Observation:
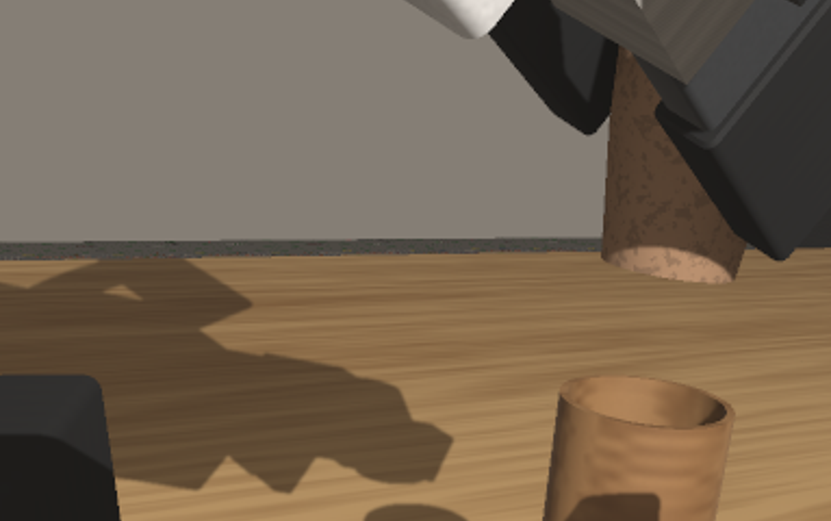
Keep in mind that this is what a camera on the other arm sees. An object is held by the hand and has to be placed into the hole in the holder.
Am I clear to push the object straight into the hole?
Yes. It's lined up and straight, so push it straight in.
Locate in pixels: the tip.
(667, 267)
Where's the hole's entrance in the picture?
(646, 400)
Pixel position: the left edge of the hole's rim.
(568, 388)
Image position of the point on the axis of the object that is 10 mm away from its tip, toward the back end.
(681, 195)
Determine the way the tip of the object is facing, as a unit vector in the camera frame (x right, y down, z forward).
[-0.14, 0.93, 0.35]
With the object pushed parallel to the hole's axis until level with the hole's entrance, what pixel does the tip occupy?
(646, 400)
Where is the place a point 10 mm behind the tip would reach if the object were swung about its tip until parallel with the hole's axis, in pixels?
(679, 195)
